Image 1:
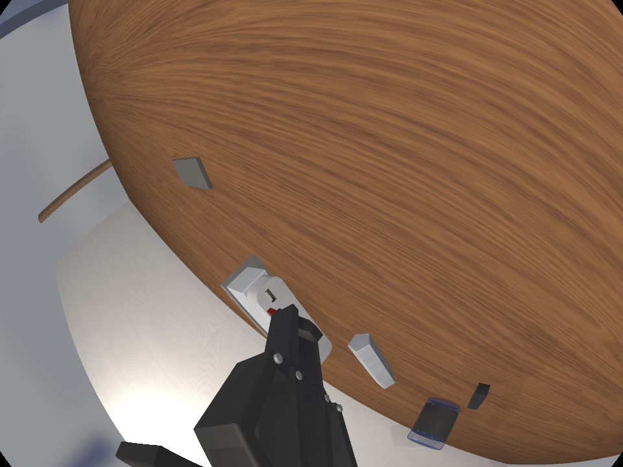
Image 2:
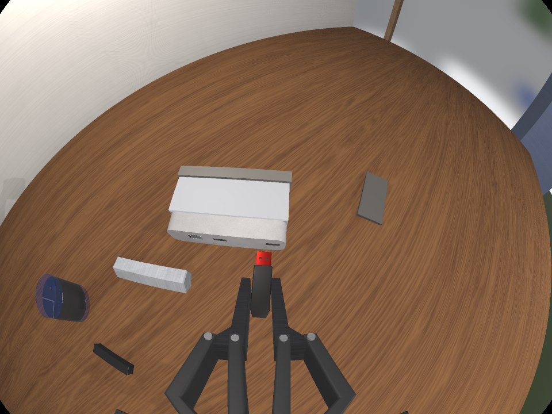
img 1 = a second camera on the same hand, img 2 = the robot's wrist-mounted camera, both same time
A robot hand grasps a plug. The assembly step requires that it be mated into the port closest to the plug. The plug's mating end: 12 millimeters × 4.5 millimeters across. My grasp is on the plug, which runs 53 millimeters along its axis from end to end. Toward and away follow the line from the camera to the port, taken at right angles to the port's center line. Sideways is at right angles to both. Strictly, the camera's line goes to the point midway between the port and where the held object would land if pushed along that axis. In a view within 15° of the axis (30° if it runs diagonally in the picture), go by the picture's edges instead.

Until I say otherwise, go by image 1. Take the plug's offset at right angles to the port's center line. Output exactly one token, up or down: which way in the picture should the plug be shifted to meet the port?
up
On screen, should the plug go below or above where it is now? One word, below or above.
above
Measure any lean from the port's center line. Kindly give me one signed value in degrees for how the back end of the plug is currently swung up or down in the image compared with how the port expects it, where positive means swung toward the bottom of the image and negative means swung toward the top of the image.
+2°
